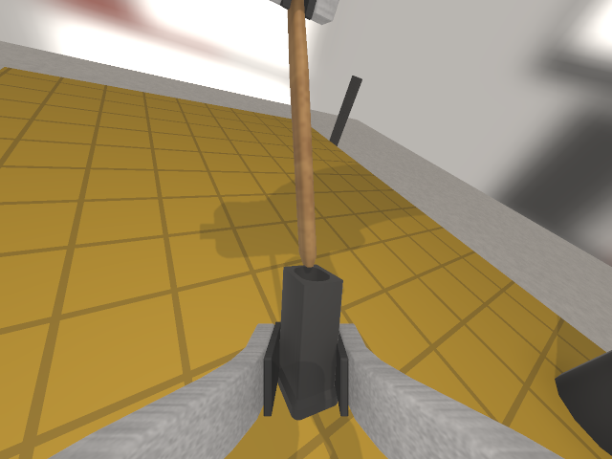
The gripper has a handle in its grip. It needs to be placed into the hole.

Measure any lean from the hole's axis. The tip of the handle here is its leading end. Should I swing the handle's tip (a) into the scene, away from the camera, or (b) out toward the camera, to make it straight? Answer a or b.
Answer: b
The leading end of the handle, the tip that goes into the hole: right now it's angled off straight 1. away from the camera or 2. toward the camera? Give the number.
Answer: 1
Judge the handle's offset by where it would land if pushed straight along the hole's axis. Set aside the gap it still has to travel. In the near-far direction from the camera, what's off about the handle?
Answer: It's too far from the camera.
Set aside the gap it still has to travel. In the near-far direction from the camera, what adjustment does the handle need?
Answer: Move it nearer the camera.
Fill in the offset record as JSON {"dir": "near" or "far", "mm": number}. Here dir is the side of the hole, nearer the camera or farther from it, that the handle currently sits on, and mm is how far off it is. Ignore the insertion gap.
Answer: {"dir": "far", "mm": 6}
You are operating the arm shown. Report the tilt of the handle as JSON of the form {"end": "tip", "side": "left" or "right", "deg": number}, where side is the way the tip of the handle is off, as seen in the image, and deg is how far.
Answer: {"end": "tip", "side": "right", "deg": 6}
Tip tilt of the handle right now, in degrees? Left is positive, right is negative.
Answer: -6°
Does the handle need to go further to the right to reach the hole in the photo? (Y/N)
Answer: Y
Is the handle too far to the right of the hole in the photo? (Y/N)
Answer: N
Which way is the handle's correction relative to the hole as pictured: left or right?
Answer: Right
